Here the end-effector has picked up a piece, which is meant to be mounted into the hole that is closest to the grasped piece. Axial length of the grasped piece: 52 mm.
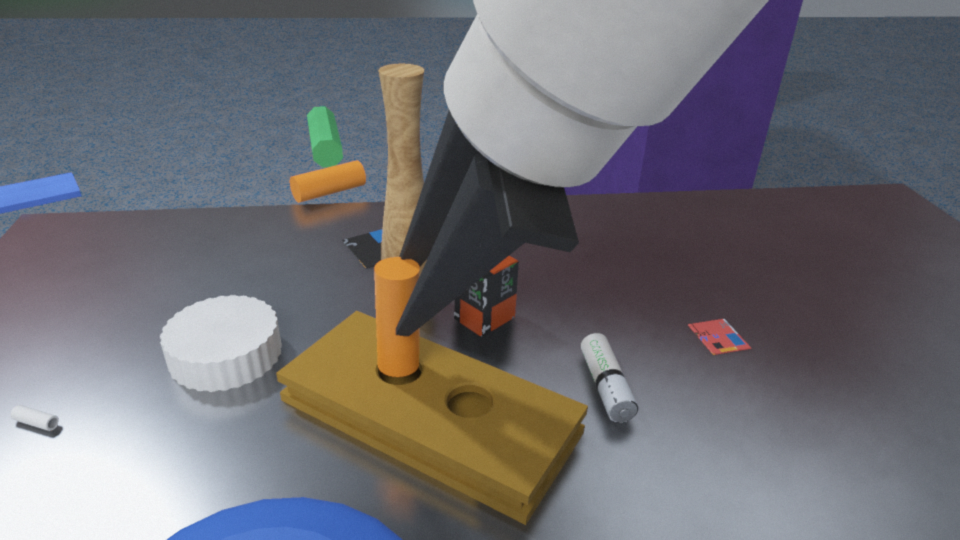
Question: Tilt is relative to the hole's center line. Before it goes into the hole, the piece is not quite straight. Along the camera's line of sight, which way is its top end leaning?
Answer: Away from the camera
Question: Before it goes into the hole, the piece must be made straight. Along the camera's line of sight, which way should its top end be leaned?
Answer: Toward the camera
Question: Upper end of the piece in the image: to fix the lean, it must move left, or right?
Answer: left
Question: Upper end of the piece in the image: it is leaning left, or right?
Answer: right
